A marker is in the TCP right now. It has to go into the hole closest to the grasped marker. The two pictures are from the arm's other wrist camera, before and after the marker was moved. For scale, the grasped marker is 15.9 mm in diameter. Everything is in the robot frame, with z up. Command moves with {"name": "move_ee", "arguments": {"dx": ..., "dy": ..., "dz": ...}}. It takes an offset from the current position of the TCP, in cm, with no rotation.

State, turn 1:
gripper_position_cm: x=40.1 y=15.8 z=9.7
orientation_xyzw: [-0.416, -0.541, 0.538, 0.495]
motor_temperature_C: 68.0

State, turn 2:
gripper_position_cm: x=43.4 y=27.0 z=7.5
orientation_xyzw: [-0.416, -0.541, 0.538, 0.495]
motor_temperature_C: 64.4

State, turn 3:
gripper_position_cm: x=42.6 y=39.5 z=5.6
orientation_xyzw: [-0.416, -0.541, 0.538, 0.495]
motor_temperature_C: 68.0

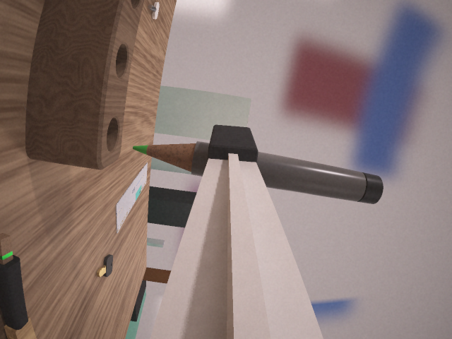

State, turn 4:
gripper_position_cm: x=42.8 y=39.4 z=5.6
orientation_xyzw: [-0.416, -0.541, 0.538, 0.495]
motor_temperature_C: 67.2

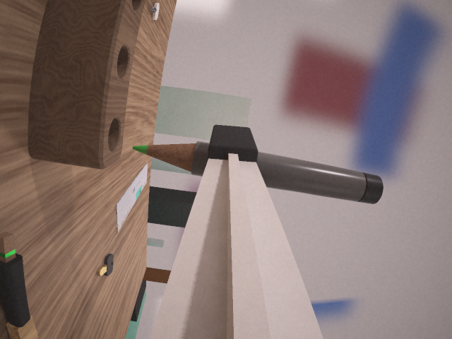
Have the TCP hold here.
{"name": "move_ee", "arguments": {"dx": 0.0, "dy": 0.0, "dz": 0.0}}
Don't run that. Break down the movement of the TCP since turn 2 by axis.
x=-0.6 y=12.4 z=-1.9
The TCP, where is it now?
x=42.8 y=39.4 z=5.6
